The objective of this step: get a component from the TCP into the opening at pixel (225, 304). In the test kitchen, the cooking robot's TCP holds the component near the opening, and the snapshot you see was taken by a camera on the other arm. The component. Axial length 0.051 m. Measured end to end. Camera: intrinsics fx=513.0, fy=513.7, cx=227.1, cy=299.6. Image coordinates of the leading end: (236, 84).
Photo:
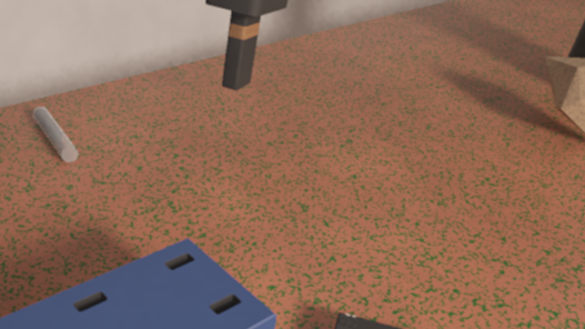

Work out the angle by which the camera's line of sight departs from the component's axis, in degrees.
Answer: 74
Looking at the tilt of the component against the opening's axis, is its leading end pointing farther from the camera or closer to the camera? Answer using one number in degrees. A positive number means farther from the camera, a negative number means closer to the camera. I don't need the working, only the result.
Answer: -5
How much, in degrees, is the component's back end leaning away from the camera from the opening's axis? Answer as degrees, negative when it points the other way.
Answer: +5
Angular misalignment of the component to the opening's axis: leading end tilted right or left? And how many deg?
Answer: 6° left
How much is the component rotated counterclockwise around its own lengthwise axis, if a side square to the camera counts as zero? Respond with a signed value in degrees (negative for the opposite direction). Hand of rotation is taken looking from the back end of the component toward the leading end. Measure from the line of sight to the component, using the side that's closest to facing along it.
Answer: -22
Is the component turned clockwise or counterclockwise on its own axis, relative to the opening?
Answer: counterclockwise
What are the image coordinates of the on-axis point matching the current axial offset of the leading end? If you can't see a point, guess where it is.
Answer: (234, 109)
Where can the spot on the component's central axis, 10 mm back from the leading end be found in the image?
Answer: (242, 39)
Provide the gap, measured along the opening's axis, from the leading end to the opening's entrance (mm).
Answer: 60.5
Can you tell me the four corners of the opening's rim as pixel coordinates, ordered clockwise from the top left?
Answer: (208, 306), (232, 293), (242, 301), (217, 314)
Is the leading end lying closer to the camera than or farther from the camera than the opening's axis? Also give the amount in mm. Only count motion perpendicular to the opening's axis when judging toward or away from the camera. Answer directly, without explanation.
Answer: 13.9 mm farther
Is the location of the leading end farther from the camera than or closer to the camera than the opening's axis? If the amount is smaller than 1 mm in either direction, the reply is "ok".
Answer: farther
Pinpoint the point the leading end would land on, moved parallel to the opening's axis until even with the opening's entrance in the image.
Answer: (227, 273)
